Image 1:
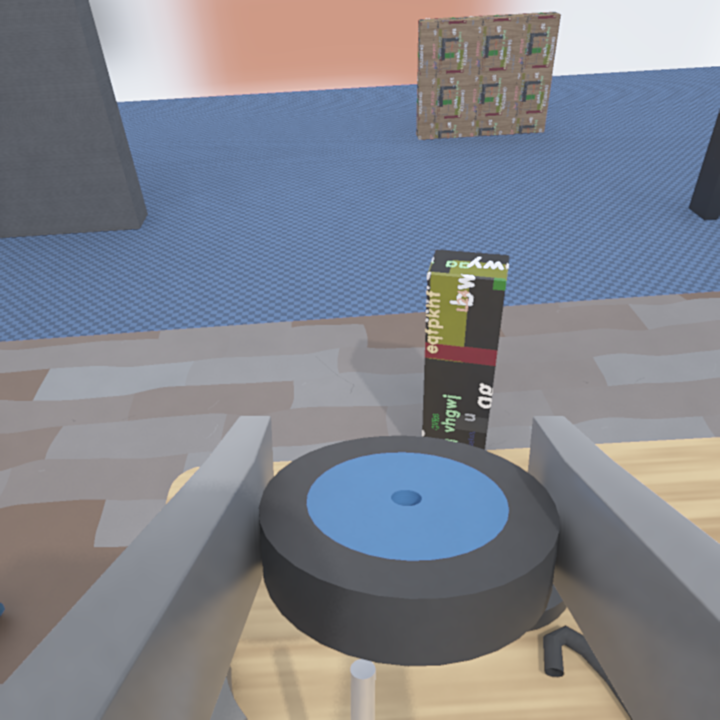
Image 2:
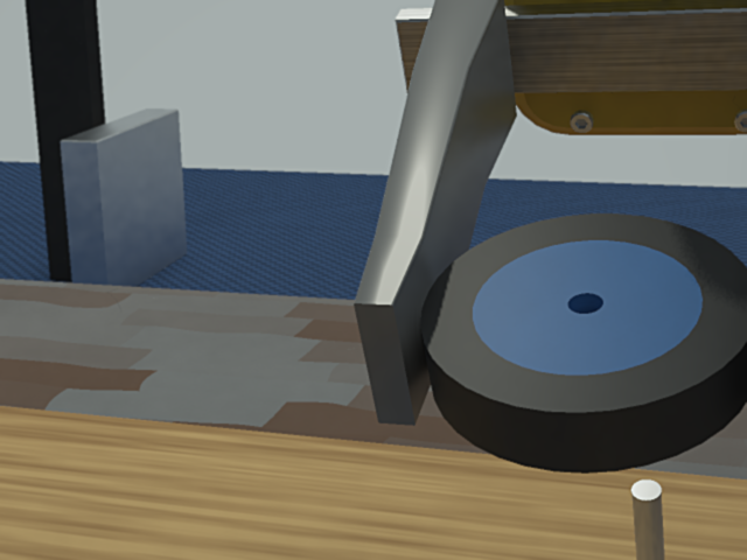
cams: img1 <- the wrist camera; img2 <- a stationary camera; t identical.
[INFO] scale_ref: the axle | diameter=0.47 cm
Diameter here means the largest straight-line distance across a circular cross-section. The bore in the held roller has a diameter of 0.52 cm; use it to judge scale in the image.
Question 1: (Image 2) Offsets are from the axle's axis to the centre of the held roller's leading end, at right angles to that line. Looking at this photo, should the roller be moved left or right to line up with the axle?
It should be moved right.

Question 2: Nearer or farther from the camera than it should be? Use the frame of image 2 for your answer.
farther
